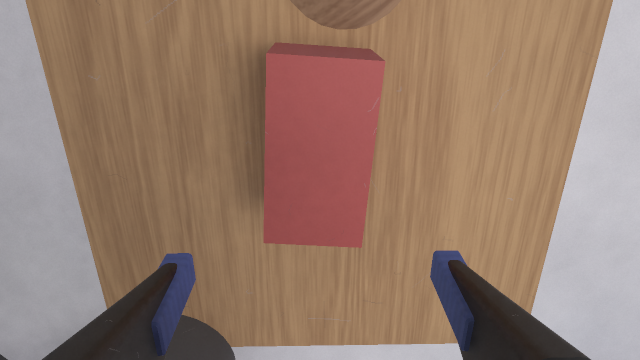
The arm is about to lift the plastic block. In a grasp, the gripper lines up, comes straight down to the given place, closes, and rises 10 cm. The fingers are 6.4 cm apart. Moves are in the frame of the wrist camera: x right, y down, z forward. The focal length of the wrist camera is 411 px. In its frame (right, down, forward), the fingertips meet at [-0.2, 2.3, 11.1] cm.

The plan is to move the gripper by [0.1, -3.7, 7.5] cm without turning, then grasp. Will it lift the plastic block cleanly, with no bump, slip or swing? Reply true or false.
true

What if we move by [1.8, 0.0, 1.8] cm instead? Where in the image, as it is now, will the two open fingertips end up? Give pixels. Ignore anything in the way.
[270, 254] and [473, 252]

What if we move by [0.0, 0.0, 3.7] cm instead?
[225, 245] and [403, 243]
